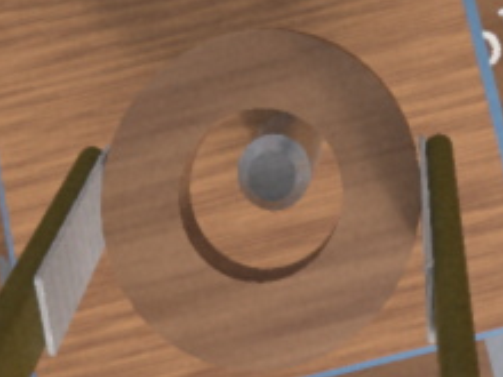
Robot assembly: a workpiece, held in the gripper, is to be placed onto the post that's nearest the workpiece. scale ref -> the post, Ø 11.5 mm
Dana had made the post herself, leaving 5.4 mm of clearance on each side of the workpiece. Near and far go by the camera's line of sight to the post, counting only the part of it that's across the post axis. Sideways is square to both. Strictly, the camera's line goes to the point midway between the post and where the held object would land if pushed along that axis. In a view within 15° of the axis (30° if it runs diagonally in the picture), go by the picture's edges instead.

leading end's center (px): (267, 184)
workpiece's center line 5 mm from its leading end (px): (261, 192)
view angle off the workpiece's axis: 15°
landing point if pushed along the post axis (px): (276, 168)
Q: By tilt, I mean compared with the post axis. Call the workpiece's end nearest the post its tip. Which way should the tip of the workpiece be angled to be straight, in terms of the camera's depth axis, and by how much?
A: Toward the camera, 4°
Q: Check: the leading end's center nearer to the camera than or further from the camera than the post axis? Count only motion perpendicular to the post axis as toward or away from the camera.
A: nearer
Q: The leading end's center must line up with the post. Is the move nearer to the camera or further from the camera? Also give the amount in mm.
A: 1.2 mm further
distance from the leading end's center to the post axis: 1.2 mm
